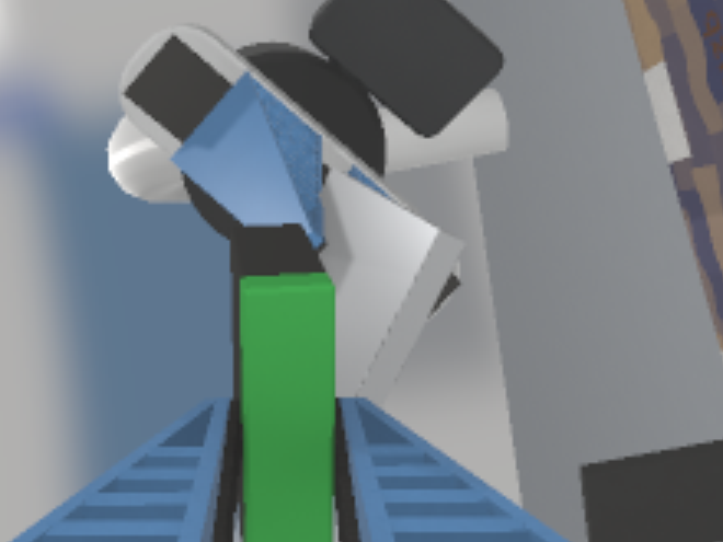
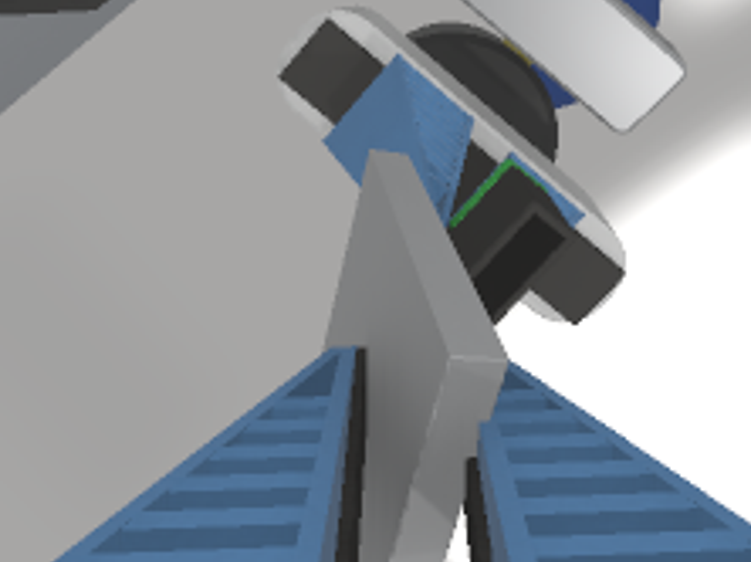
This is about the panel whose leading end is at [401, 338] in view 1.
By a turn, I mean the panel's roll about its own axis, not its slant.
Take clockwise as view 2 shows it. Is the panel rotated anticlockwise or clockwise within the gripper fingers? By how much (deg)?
Clockwise, 15°

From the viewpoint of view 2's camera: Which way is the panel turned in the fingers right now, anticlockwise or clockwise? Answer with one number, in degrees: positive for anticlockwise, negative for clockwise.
-15
